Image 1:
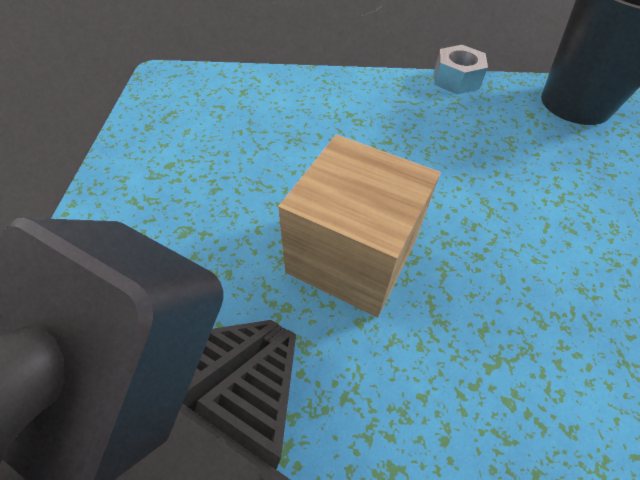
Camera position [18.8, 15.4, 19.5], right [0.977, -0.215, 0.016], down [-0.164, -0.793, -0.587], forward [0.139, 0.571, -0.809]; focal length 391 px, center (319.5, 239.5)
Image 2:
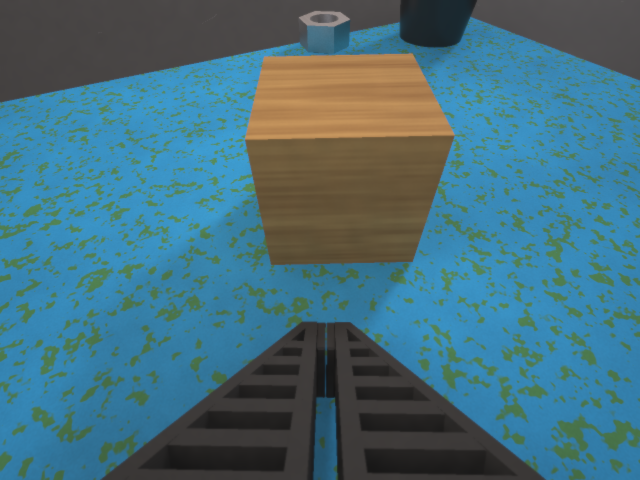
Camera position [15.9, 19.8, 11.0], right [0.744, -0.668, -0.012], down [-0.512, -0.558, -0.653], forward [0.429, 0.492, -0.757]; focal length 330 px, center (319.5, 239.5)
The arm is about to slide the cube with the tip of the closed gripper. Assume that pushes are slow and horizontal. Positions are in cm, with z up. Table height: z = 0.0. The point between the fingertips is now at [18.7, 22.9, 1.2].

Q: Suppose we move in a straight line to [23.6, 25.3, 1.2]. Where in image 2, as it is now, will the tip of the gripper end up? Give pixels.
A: [373, 224]

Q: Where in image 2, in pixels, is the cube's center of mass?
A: [340, 161]

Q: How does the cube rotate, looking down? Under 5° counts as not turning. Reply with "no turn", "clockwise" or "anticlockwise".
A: anticlockwise
